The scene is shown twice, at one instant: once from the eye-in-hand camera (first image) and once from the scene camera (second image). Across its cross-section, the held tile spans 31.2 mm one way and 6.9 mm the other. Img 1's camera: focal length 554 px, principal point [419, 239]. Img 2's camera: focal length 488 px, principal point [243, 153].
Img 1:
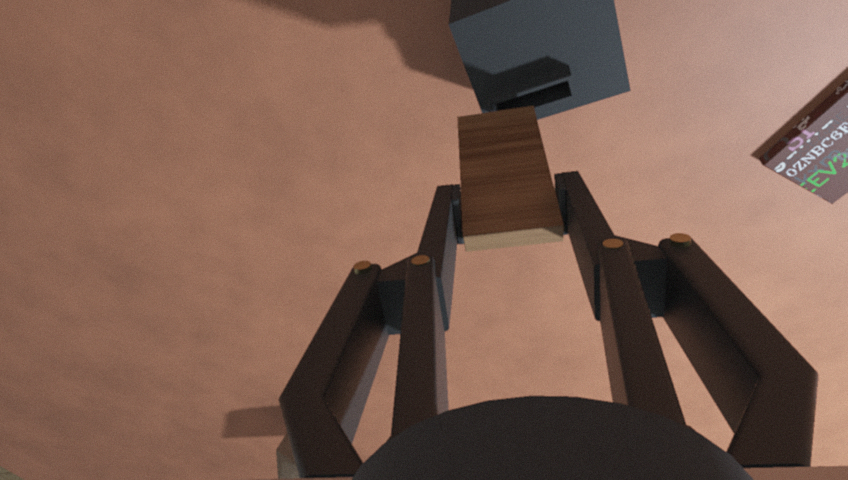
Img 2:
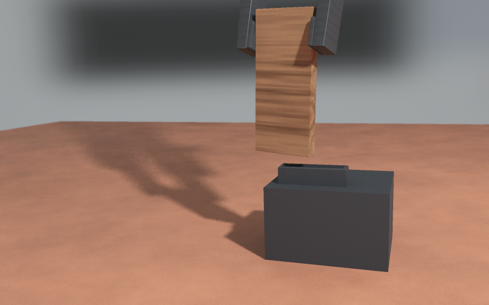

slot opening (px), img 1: [531, 100]
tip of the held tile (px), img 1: [495, 118]
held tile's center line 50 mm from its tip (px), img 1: [506, 193]
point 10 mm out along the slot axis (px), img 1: [533, 112]
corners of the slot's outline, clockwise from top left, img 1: [492, 104], [568, 80], [572, 95], [497, 119]
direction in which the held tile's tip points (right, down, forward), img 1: [0.02, -0.68, 0.73]
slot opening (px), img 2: [313, 166]
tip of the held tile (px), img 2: [284, 152]
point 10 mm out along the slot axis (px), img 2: [313, 147]
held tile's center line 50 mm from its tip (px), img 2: [285, 56]
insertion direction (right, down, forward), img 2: [0.03, 0.99, 0.17]
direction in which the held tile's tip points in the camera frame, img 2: [0.00, 0.97, 0.22]
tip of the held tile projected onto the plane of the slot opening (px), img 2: [284, 164]
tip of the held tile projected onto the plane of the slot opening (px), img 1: [495, 110]

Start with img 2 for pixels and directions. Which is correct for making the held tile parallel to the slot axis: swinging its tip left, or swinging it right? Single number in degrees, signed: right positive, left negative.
2

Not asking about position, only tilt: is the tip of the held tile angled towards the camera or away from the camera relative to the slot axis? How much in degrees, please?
away, 3°

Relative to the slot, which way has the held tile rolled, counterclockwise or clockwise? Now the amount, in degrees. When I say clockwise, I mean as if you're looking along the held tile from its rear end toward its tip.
clockwise, 13°

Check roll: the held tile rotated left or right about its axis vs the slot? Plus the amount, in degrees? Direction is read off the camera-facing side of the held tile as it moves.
left, 13°

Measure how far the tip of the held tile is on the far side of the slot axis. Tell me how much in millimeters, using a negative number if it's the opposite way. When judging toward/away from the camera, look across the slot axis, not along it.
4.1

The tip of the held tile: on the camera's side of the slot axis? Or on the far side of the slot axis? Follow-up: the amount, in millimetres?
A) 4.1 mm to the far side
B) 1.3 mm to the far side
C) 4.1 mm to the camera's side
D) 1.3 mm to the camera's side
A

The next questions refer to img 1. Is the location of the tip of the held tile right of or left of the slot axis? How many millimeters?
left, 15.4 mm

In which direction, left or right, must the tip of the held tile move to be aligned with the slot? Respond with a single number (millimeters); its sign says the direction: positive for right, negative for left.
15.4

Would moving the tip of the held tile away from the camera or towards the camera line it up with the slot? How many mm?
towards, 2.4 mm
